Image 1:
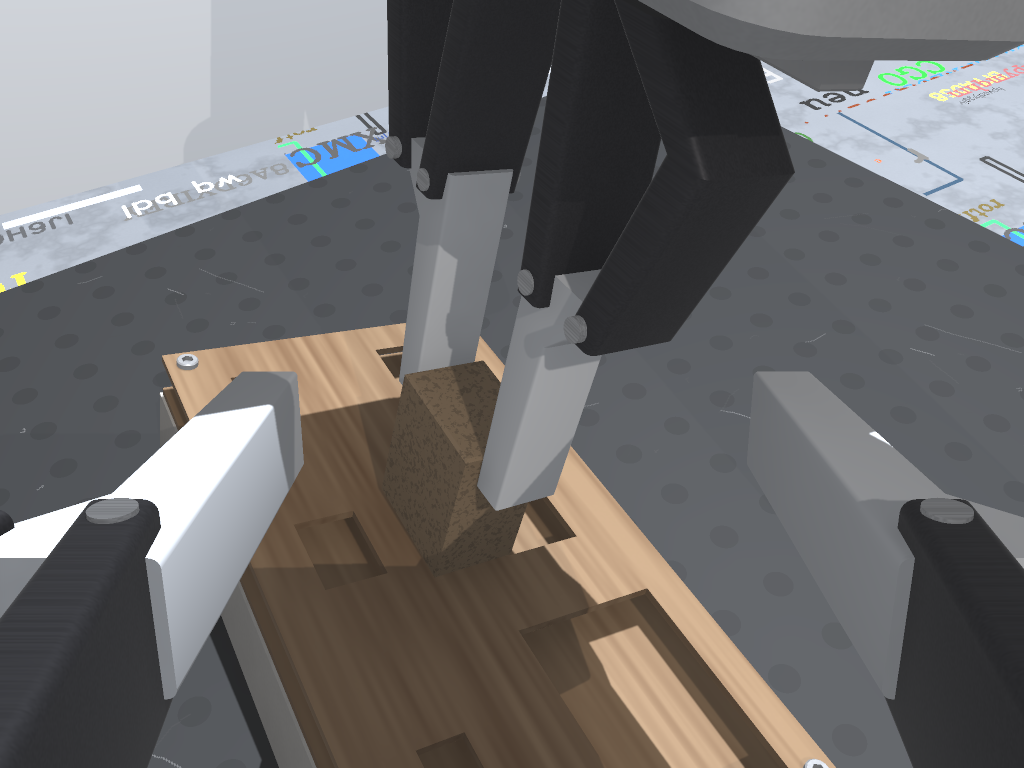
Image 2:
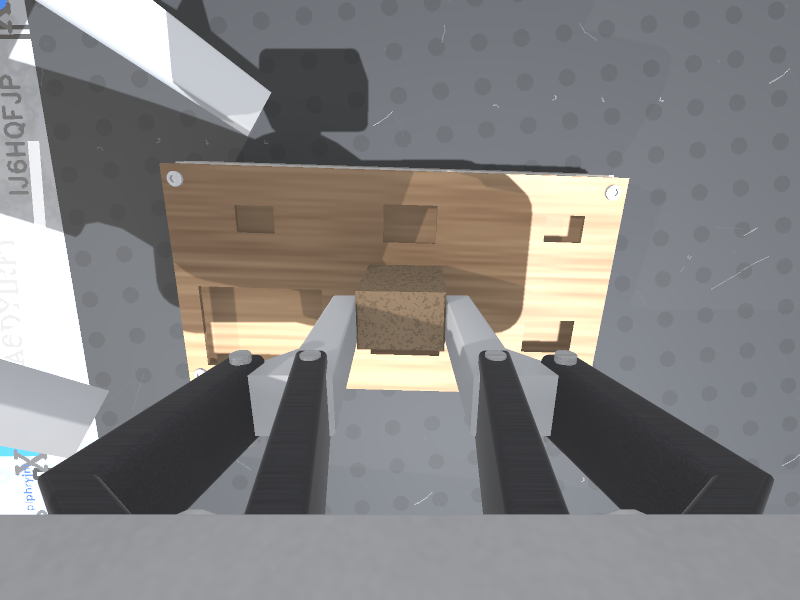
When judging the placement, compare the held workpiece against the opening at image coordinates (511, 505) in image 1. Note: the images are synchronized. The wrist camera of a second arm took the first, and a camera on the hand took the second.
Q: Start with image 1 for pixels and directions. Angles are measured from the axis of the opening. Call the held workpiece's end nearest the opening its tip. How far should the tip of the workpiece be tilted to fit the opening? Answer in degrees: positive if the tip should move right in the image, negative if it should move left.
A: +2°

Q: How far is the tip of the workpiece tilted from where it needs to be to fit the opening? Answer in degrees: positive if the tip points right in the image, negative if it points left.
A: -2°

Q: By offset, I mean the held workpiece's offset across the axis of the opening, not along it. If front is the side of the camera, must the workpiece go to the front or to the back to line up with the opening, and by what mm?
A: To the back, 12.6 mm.

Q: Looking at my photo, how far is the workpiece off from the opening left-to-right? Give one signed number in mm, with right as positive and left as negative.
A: -15.1 mm

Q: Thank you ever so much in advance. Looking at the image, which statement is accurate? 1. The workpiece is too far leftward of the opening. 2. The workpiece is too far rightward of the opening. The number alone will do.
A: 1

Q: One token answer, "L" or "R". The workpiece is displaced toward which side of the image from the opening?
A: L

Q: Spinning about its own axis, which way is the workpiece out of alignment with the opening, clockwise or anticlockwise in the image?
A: It's out anticlockwise.

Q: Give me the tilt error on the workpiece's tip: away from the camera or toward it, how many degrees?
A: Away from the camera, 2°

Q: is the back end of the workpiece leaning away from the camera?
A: no

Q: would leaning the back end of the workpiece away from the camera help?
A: yes
